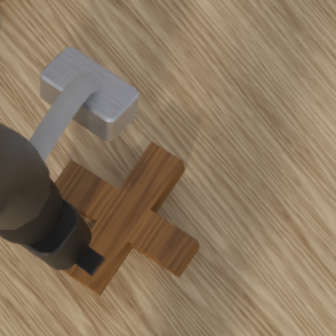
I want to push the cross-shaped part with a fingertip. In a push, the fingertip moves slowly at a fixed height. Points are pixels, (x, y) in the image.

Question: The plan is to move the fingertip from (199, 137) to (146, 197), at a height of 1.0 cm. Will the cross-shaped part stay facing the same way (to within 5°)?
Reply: Yes
